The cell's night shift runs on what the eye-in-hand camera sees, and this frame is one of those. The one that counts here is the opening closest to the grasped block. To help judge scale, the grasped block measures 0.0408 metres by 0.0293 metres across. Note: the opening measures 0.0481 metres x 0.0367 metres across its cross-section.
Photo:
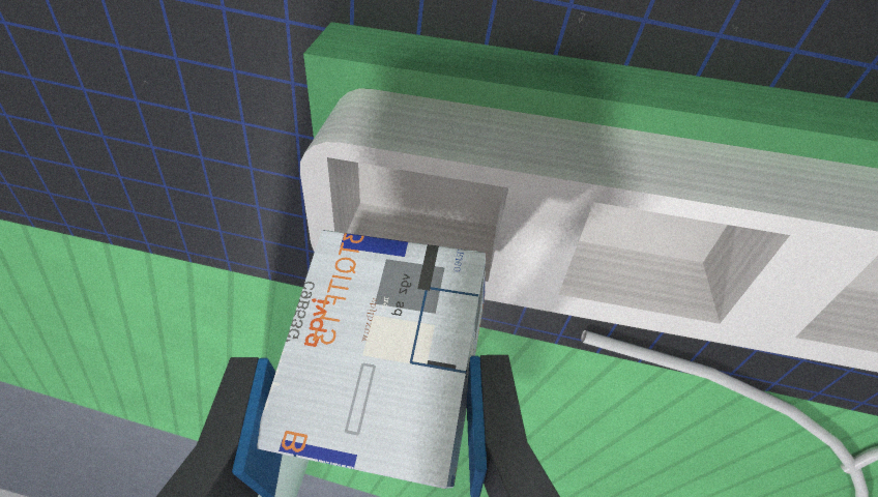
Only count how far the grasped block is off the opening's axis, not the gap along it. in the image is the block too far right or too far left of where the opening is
too far right

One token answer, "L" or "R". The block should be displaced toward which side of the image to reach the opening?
L

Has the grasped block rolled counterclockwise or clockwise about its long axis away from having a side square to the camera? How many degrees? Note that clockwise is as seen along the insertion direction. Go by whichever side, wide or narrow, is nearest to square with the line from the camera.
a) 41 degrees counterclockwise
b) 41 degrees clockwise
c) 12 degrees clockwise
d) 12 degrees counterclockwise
d

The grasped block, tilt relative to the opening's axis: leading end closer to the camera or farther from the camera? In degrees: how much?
20 degrees closer

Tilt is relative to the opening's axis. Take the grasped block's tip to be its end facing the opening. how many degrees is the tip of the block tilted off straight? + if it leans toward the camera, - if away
+20°

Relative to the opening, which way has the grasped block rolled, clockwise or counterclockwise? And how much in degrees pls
5 degrees counterclockwise

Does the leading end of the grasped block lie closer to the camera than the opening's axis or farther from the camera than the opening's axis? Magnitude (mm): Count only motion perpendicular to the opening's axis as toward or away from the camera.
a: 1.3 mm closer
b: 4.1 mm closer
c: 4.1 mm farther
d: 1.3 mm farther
d

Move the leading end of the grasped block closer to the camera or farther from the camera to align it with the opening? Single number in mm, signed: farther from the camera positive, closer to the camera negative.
-1.3
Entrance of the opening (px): (413, 224)
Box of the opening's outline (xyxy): [326, 157, 508, 281]
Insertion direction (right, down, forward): [0.17, -0.69, 0.70]
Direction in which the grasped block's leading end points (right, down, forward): [0.19, -0.89, 0.41]
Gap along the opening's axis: 13.9 mm
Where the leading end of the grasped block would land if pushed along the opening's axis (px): (420, 229)
